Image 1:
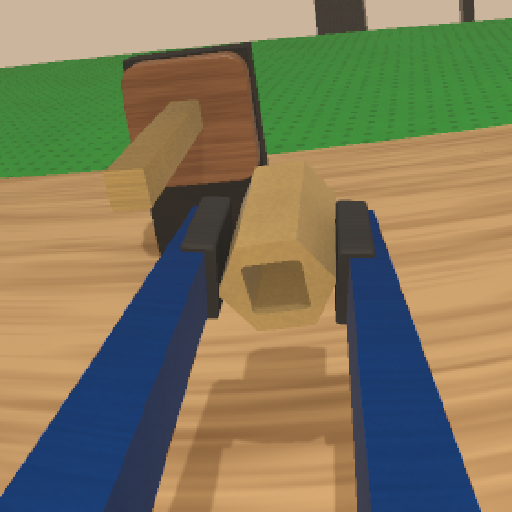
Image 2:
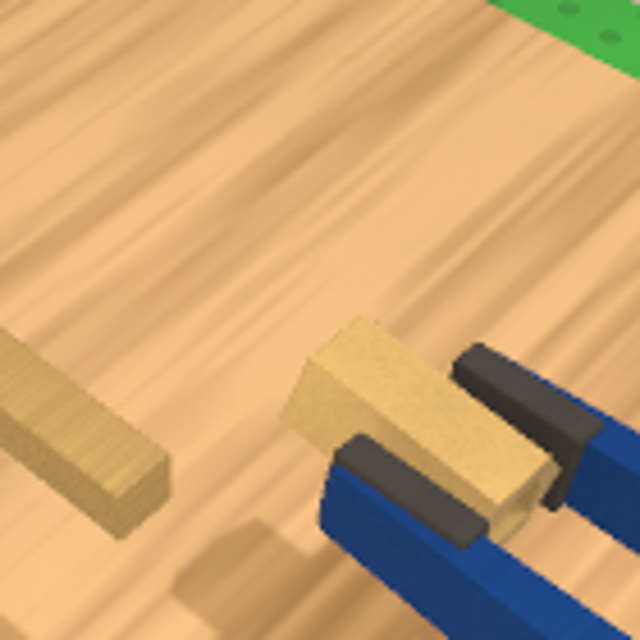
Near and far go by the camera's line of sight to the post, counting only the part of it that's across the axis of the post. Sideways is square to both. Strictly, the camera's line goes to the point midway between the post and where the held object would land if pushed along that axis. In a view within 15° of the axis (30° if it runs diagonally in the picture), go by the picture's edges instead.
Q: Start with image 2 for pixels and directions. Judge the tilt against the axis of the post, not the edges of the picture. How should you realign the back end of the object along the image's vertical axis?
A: Tilt it up
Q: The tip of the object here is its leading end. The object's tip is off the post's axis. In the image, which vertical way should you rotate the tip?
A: Down
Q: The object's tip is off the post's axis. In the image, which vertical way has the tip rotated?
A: Up
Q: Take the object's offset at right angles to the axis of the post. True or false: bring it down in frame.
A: True
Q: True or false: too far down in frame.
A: False
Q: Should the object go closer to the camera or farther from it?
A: Closer
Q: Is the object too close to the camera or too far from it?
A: Too far
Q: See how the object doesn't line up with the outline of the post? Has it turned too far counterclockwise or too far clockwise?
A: counterclockwise
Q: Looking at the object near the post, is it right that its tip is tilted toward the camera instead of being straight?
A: Yes
